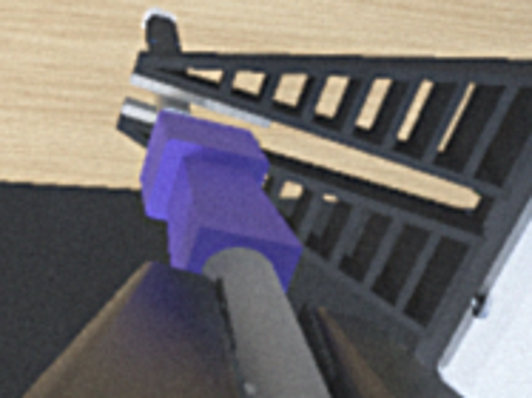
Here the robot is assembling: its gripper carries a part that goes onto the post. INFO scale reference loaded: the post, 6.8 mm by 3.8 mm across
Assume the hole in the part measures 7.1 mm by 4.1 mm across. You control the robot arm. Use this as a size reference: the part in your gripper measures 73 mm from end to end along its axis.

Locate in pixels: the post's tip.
[175, 120]
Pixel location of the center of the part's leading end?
[195, 155]
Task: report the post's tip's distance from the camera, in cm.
15.8 cm
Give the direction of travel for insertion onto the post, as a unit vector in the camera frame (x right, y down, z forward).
[-0.01, -0.47, 0.88]
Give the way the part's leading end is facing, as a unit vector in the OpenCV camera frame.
[-0.08, -0.52, 0.85]
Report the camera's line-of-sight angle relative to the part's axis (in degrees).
23.3°
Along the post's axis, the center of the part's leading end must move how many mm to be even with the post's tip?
26.4 mm
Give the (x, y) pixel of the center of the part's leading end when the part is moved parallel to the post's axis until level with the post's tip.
[185, 107]
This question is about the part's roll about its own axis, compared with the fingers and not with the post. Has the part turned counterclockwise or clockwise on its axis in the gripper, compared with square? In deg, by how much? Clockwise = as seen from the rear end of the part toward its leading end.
counterclockwise, 2.1°
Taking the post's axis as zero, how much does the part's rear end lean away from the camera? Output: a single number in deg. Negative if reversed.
+3.7
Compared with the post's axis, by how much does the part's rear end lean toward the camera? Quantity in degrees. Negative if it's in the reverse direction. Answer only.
-3.7
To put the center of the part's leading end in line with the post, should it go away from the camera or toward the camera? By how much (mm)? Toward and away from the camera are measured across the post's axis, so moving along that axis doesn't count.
away, 1.9 mm
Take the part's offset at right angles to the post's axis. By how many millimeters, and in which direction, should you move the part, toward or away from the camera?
1.9 mm away from the camera
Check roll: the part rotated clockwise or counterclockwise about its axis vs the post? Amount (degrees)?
counterclockwise, 2.2°
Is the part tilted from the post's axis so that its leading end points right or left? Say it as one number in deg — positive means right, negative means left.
-3.3
